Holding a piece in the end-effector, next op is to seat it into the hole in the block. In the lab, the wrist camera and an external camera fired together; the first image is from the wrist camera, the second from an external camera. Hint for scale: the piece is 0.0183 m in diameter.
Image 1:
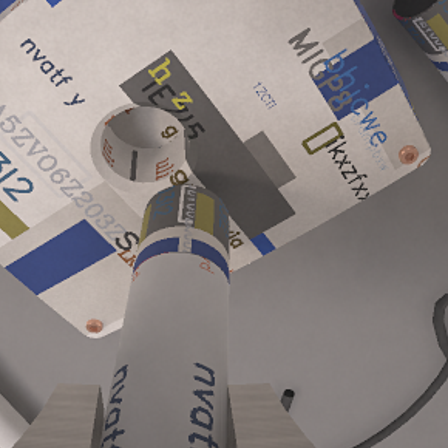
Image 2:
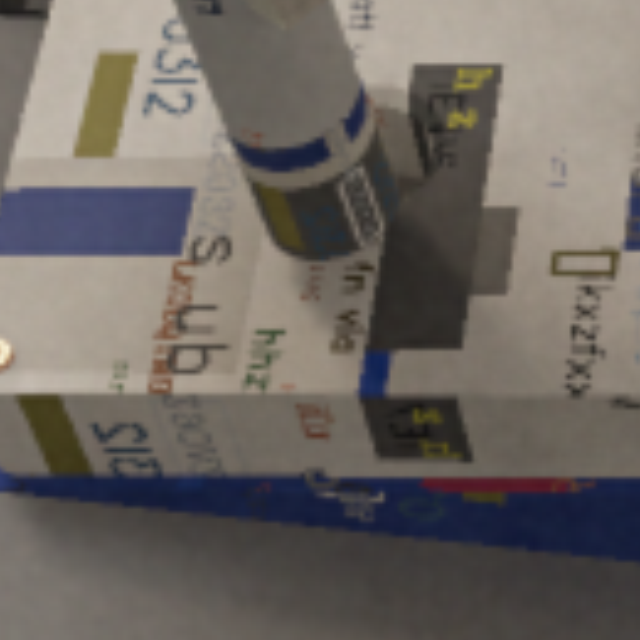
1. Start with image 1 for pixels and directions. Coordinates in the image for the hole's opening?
(144, 150)

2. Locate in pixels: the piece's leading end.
(186, 218)

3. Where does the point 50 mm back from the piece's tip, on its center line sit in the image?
(166, 419)

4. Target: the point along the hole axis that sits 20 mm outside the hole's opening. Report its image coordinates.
(141, 207)

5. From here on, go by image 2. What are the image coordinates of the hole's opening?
(362, 148)

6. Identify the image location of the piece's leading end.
(332, 210)

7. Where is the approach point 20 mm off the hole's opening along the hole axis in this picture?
(334, 48)

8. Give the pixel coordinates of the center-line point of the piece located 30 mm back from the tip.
(271, 47)

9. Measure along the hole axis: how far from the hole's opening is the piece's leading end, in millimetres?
6 mm

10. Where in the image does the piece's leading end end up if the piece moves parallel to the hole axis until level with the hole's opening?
(341, 240)

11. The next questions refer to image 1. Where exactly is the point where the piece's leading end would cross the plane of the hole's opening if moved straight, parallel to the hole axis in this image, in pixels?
(185, 201)

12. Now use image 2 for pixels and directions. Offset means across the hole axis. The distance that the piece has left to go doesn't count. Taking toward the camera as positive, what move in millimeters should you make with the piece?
-15 mm

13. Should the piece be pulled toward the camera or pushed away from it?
pushed

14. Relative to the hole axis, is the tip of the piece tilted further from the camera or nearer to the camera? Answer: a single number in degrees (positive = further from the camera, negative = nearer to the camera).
-4

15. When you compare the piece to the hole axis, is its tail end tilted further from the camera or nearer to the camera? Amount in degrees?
further, 4°

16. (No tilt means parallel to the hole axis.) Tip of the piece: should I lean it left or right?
Left.

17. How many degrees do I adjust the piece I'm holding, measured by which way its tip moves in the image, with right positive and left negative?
-3°
